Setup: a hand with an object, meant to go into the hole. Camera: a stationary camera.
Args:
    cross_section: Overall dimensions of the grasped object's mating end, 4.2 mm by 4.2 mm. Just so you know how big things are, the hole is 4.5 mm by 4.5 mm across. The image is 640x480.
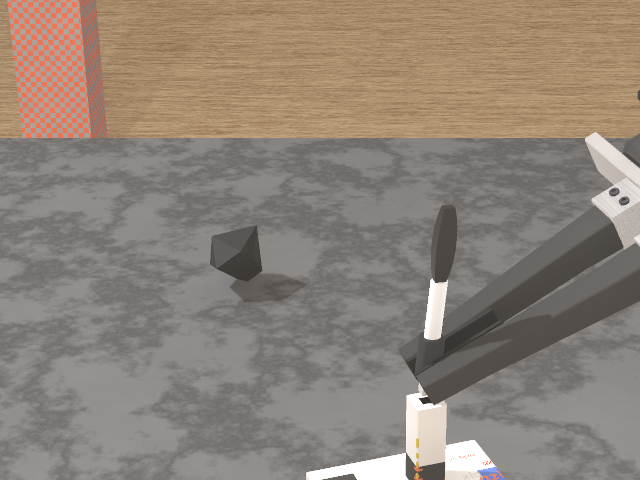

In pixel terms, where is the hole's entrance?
[426, 400]
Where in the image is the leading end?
[425, 392]
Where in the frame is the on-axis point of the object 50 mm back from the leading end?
[439, 277]
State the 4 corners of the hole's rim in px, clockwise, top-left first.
[418, 398], [429, 396], [434, 402], [423, 404]
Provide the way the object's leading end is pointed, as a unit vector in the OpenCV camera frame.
[-0.07, 0.88, 0.47]
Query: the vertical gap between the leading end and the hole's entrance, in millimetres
3 mm
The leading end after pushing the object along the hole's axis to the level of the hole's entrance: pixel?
[425, 400]
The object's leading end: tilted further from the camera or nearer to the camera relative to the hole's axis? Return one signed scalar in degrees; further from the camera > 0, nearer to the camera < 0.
+3.3
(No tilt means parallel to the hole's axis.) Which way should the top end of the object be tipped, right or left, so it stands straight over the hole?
It should be tipped left.
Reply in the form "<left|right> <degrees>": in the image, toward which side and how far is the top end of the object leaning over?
right 5.2
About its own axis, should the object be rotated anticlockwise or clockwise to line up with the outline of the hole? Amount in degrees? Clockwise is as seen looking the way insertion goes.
Unclear from this view: probably between 22.0° clockwise and 19.0° anticlockwise. A closer look or another angle would help.
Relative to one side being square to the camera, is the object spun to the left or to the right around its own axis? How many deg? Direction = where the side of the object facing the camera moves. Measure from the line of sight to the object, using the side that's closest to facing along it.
Unclear from this view: somewhere between 16.0° right and 57.0° right. A closer look or another angle would help.
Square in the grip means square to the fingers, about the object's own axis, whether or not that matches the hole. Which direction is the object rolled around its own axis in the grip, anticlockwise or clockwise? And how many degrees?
Hard to tell from this view: probably between 25.0° clockwise and 16.0° anticlockwise. A closer look or another angle would help.
